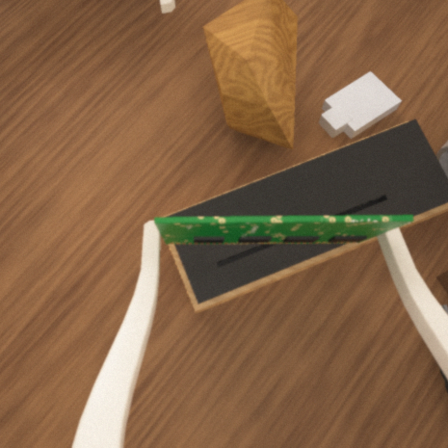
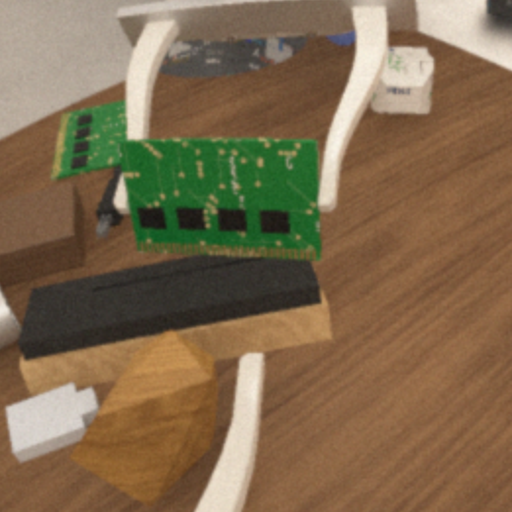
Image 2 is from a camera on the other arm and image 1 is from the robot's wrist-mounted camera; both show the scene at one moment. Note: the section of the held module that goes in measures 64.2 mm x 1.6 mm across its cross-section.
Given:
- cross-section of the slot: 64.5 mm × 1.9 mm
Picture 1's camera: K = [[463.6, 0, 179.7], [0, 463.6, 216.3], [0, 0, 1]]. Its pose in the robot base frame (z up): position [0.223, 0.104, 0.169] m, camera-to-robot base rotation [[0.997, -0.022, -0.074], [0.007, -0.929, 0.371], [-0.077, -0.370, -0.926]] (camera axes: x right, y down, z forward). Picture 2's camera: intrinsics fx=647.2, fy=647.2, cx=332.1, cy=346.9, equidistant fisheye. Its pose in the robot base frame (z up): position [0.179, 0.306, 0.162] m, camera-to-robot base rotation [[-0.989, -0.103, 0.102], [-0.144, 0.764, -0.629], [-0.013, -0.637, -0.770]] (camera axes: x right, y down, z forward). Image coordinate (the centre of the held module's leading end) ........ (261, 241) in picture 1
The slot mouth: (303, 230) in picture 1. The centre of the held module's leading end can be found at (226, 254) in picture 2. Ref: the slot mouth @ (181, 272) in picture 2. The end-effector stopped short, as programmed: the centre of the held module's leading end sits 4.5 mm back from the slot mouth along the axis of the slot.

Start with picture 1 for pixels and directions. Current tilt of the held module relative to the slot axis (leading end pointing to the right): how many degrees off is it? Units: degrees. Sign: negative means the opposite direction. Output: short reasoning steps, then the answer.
Leading end at (261, 241)
30 mm back along its center line: (275, 226)
If it were straight, that would be at (279, 225)
The difference has a component of 3.8 px to the left
At about 3.67 px/mm, that's 3.8 / 3.67 = 1.0 mm
Its back end leans asin(1.0 / 30) = 2° that way, so its leading end points to the right
So: 2
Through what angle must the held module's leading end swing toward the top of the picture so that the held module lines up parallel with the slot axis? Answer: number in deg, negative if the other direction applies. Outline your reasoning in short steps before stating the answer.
Leading end at (261, 241)
30 mm back along its center line: (275, 226)
If it were straight, that would be at (279, 225)
The difference has a component of 1.5 px toward the bottom of the picture
At about 3.6 px/mm, that's 1.5 / 3.6 = 0.4 mm
Its back end leans asin(0.4 / 30) = 1° that way, so its leading end points toward the top of the picture
So: -1
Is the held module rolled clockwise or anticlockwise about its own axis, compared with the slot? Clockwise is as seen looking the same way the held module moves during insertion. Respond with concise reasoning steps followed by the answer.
Across its leading end, its midline runs from (169, 242) to (354, 241)
Matched to the slot, that would run from (175, 276) to (345, 207)
So it's rolled about 22° clockwise
So: Clockwise
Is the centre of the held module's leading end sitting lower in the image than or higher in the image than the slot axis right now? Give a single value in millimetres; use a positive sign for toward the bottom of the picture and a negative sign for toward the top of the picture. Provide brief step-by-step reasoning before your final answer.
Leading end at (261, 241), slot at (303, 230)
Gap along the axis ≈ 4.5 mm
Pushed straight in, it lands at (259, 243)
Its miss has a component of 13.0 px toward the bottom of the picture
Scale that way ≈ 2.85 px/mm
Offset = 13.0 / 2.85 = 4.6 mm
So: 4.6
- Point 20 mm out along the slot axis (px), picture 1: (319, 219)
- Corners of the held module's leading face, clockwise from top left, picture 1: (169, 239), (354, 238), (354, 243), (169, 244)
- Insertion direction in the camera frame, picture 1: [0.01, 0.20, 0.98]
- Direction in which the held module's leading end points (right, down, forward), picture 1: [0.04, 0.19, 0.98]
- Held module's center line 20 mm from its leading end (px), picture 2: (219, 201)
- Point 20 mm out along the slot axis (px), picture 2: (170, 220)
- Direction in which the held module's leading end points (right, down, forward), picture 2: [0.02, 0.77, 0.63]
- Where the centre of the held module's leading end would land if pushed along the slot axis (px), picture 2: (228, 266)
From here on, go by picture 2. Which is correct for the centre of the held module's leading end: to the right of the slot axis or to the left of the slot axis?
Right
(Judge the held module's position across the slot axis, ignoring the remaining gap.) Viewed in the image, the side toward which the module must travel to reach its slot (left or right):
Left
